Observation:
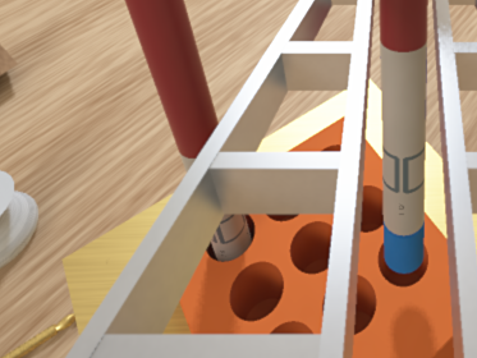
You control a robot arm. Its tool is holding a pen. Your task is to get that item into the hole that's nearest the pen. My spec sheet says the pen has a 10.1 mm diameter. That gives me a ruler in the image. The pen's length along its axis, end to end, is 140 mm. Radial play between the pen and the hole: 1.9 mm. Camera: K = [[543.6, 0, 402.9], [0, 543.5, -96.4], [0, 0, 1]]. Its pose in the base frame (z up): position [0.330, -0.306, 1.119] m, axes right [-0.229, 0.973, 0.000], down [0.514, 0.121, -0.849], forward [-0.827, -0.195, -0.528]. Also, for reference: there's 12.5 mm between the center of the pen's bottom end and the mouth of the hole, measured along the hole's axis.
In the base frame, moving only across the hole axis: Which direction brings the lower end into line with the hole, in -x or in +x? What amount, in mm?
-x, 5 mm

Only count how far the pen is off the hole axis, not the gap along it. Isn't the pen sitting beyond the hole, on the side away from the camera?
No

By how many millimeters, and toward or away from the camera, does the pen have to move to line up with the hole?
5 mm away from the camera.

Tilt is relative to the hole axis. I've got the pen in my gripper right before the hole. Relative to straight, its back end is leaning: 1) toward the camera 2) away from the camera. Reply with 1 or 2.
2

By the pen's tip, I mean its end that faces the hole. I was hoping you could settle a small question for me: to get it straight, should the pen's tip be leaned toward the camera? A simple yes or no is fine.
No

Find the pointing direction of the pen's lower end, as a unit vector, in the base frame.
[0.19, 0.05, -0.98]

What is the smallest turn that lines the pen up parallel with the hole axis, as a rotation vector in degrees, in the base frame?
[-3, 11, 0]
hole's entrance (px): (403, 258)
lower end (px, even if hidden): (404, 256)
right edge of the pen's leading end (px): (419, 256)
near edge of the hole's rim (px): (403, 287)
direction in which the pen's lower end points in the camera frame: [0.00, 0.93, 0.36]
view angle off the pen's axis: 36°
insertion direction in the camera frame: [0.00, 0.85, 0.53]
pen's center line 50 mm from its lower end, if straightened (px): (404, 133)
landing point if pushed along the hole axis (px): (404, 280)
